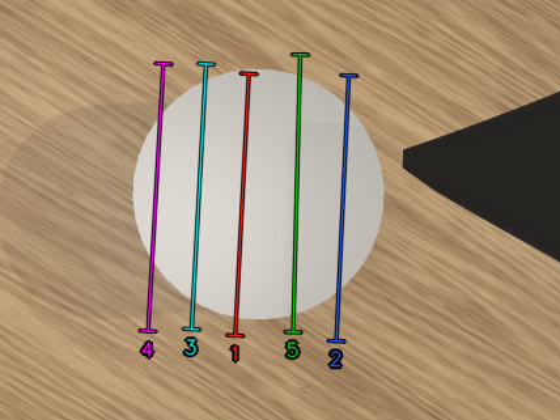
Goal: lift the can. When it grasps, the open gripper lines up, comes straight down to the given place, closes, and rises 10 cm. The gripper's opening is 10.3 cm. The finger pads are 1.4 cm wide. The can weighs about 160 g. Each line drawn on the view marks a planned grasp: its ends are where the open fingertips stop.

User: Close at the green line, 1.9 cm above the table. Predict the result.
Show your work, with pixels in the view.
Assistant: Open fingertips: (293, 332) and (300, 54)
Way in: clear.
The fingers overlap it by 1.6 cm from their tips.
Width at the pads: 8.1 cm
Once gripped, the pads press on it about 15° from head-on.
Weight: about 160 g
Center of mass: (249, 197), 1.7 cm horizontally from the middle of where it's gripped
The pads can hold that.
Answer: It's held firmly, and lifts cleanly.
